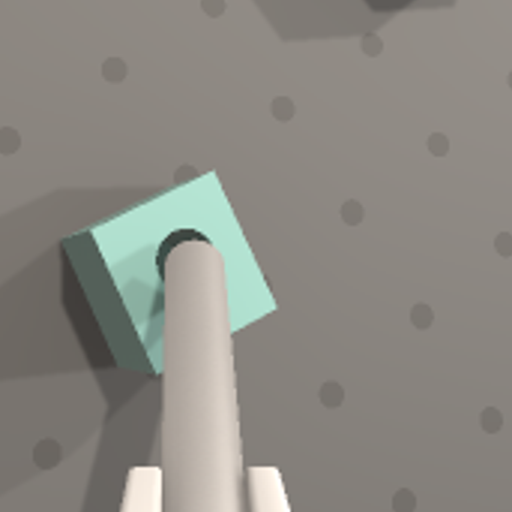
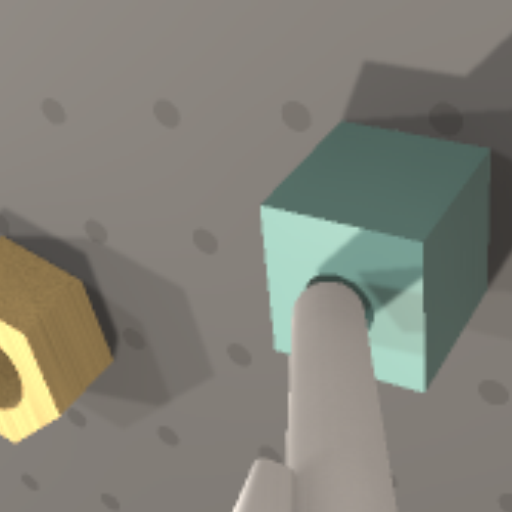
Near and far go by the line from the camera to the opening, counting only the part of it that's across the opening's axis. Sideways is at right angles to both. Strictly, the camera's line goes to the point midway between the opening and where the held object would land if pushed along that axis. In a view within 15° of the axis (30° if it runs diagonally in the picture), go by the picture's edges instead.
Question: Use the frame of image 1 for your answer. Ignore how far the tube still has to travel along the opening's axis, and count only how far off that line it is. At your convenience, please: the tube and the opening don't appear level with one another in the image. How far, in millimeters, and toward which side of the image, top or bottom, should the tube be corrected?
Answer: Toward the top, 1.3 mm

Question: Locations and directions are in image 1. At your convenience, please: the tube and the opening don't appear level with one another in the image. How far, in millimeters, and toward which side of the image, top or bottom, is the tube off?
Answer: Toward the bottom, 1.3 mm

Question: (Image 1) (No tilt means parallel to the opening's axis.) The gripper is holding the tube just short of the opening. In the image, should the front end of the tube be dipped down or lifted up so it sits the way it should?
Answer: down

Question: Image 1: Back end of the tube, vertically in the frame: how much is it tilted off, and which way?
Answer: 28.3°, down

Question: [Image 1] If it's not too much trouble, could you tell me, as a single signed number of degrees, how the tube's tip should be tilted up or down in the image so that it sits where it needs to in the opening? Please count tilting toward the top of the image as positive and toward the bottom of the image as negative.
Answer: -28.3°

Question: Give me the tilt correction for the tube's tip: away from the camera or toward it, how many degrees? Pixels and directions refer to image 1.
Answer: Toward the camera, 21.0°
